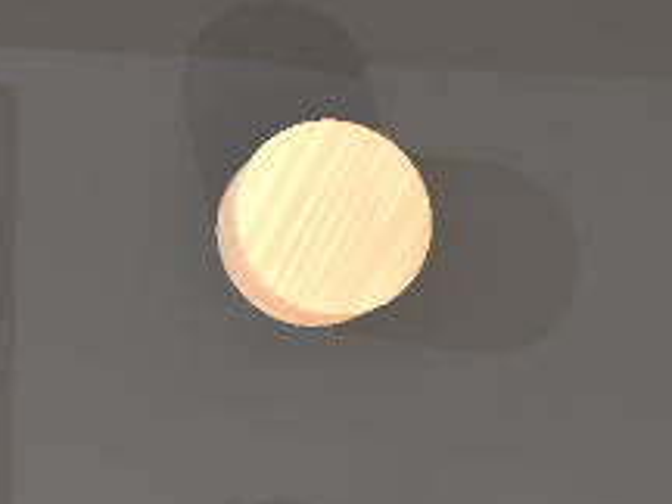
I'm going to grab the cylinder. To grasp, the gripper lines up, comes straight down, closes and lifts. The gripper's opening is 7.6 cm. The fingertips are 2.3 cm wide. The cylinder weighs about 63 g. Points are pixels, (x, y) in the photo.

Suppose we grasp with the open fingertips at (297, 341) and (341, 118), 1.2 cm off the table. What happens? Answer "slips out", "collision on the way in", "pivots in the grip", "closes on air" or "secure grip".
secure grip
